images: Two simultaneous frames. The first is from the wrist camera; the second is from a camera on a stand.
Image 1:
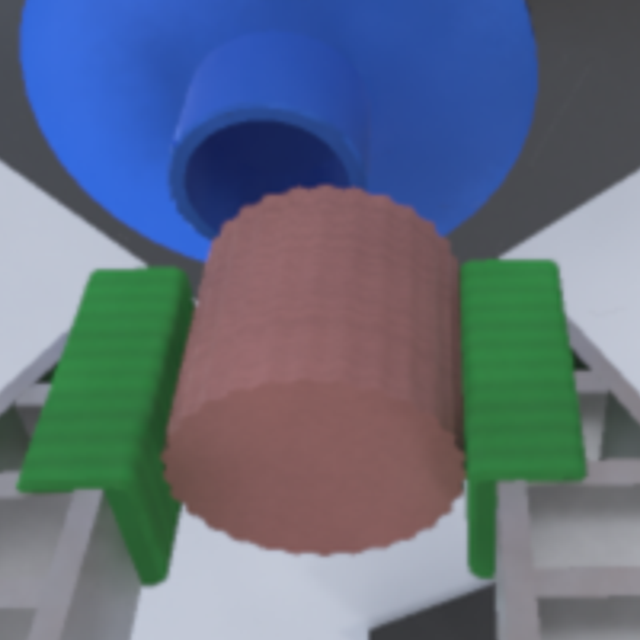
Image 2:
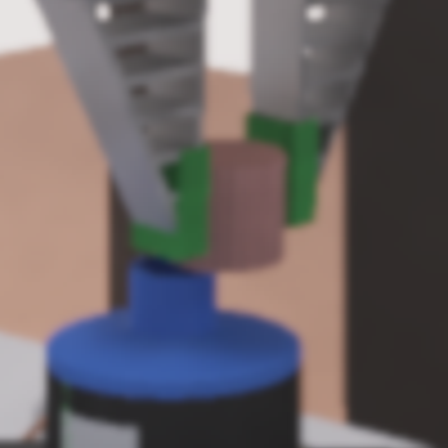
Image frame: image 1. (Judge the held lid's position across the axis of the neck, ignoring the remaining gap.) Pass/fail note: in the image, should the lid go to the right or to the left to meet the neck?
To the left

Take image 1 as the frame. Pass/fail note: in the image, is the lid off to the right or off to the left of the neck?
Off to the right

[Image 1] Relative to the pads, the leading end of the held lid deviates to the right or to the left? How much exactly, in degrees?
0°

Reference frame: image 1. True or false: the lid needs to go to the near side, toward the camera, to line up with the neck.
True

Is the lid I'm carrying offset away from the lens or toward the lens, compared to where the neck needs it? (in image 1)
It's offset away from the lens.

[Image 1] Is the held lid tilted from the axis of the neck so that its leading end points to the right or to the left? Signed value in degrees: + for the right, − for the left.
1

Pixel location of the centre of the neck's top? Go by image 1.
[267, 187]

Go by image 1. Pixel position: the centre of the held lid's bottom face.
[333, 281]

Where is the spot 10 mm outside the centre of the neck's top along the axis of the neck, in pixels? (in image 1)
[255, 260]

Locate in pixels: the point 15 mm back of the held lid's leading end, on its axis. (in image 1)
[321, 409]

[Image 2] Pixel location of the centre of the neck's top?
[173, 264]

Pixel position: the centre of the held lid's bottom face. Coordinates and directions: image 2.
[225, 255]

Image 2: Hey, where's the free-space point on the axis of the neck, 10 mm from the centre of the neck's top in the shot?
[173, 216]

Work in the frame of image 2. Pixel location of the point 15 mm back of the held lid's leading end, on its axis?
[226, 184]

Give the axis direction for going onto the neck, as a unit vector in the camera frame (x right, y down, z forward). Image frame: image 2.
[0.00, 1.00, -0.01]

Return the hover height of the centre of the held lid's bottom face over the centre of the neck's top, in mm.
3 mm

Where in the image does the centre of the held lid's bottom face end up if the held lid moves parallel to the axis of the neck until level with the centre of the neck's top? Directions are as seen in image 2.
[225, 267]

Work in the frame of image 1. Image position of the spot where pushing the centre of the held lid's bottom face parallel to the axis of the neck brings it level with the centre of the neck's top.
[335, 263]

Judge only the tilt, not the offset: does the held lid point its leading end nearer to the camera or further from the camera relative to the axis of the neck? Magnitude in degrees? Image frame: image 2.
Further, 2°
